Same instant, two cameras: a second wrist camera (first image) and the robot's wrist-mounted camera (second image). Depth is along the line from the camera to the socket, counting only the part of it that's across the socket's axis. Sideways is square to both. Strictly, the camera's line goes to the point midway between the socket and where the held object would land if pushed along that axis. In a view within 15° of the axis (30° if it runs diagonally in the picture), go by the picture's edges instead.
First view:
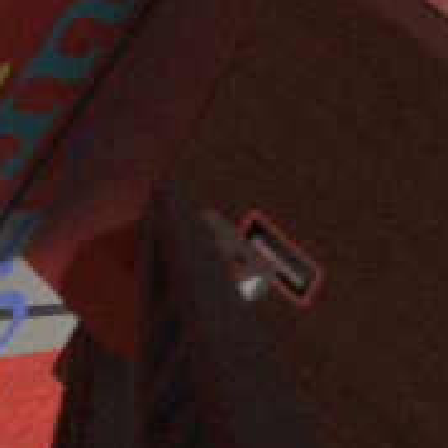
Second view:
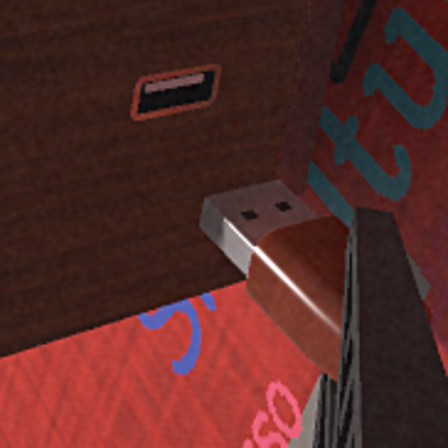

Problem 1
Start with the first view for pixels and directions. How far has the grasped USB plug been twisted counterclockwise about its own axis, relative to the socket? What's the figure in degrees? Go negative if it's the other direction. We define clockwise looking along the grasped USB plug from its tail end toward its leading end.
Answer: 0
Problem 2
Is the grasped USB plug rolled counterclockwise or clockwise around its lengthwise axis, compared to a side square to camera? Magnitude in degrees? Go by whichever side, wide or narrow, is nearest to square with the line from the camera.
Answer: 33° counterclockwise
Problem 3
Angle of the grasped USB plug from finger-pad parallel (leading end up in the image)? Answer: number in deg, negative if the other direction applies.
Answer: -2
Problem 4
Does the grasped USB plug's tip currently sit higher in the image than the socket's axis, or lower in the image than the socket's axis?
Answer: higher
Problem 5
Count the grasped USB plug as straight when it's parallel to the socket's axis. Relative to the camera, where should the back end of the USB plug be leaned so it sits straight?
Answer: Away from the camera
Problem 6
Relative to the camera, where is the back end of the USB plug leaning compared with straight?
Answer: Toward the camera
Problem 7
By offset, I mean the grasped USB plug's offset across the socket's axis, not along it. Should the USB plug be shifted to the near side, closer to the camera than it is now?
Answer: No
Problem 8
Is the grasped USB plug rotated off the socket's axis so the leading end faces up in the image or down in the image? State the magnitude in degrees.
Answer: 1° up
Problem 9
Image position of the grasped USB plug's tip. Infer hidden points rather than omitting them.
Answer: (238, 251)
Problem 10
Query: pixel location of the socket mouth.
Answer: (277, 257)
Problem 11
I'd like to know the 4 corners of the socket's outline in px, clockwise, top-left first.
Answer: (254, 216), (317, 273), (301, 300), (238, 242)
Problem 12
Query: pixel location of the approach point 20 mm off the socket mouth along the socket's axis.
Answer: (203, 284)
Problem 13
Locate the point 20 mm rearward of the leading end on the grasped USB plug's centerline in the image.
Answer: (157, 280)
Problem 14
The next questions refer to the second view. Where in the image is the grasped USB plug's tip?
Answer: (239, 201)
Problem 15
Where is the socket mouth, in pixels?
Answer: (176, 91)
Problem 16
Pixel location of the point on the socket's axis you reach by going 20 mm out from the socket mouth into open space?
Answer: (261, 163)
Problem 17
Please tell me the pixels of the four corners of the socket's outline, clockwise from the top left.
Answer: (141, 82), (216, 69), (210, 99), (136, 114)
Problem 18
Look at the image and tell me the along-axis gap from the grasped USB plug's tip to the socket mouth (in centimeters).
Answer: 1.86
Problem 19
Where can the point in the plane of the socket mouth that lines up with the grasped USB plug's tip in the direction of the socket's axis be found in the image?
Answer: (163, 132)
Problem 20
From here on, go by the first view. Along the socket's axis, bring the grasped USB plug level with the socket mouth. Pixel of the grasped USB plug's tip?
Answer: (304, 228)
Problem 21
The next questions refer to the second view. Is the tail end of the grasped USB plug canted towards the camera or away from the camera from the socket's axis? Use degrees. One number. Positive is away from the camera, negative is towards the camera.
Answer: 0
